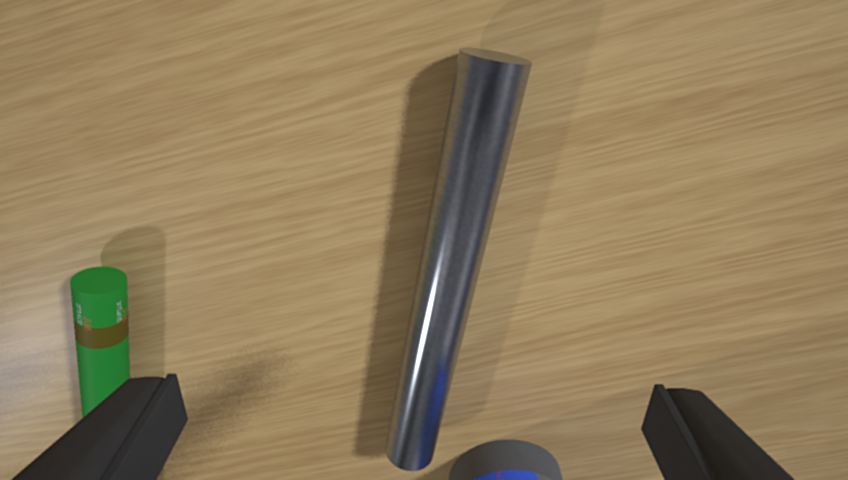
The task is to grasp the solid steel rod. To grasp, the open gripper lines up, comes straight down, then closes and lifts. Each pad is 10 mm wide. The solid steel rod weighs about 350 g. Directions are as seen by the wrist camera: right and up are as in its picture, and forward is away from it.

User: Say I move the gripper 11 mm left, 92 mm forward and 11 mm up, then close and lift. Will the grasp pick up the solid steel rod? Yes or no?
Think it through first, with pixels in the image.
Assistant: Open fingertips: (277, 280) and (496, 285)
Their height above the table: 6 mm
Way in: clear.
The fingers overlap it by 13 mm from their tips.
Width at the pads: 19 mm
Once gripped, the pads press on it head-on.
Weight: about 350 g
Center of mass: (443, 292), 1 mm horizontally from the middle of where it's gripped
The pads can hold that.
Answer: Yes
